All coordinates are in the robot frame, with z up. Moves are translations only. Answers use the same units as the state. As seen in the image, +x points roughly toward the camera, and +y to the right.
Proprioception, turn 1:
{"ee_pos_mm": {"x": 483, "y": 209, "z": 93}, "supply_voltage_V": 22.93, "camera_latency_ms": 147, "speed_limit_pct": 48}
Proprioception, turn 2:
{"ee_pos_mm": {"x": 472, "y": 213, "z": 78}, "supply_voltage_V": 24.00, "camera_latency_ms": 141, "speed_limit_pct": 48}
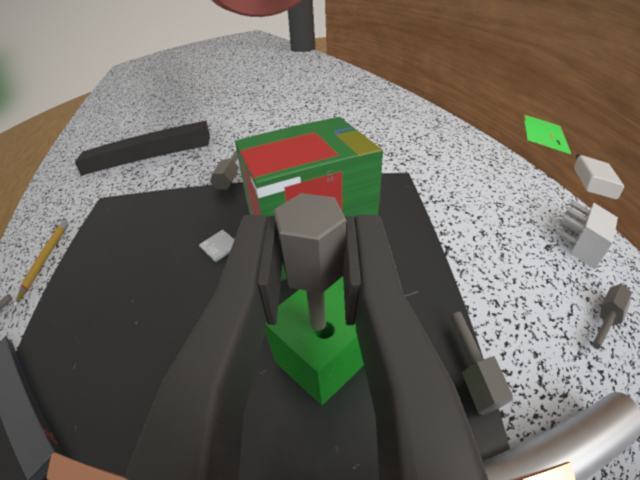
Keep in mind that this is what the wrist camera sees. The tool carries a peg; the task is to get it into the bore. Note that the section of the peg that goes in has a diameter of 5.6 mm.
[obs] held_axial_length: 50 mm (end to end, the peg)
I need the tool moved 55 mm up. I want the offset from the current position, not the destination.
{"x": 0, "y": 0, "z": 55}
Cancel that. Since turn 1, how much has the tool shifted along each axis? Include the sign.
{"x": -11, "y": 4, "z": -15}
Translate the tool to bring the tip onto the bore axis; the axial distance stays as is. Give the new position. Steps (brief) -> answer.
Now at {"x": 472, "y": 213, "z": 78}
Move by {"x": 1, "y": 2, "z": 0}
x: 472 + 1 = 473
y: 213 + 2 = 215
z: 78 + 0 = 78
So: {"x": 473, "y": 215, "z": 78}
